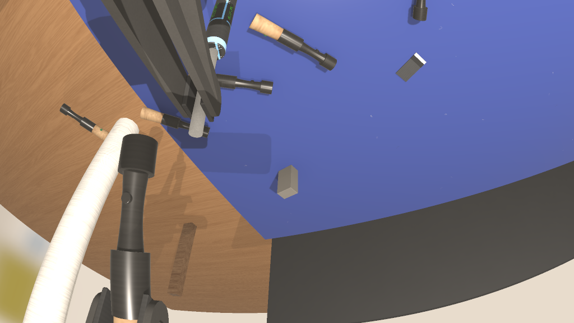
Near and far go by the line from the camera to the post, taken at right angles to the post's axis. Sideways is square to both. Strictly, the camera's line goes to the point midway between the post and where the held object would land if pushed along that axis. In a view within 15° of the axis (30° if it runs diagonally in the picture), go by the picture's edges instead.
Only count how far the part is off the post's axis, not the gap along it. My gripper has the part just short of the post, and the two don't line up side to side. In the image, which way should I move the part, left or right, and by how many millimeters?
Right, 22.7 mm
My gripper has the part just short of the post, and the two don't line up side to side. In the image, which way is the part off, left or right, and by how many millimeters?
Left, 22.7 mm
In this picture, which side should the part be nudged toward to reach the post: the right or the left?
It should be nudged toward the right.
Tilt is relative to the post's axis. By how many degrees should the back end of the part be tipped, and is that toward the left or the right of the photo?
5°, toward the left.
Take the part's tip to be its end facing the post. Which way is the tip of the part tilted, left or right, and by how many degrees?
Left, 5 degrees
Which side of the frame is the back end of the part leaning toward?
Right
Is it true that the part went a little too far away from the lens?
No
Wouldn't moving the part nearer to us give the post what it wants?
No
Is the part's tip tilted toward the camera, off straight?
Yes.
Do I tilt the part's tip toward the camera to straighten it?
No.
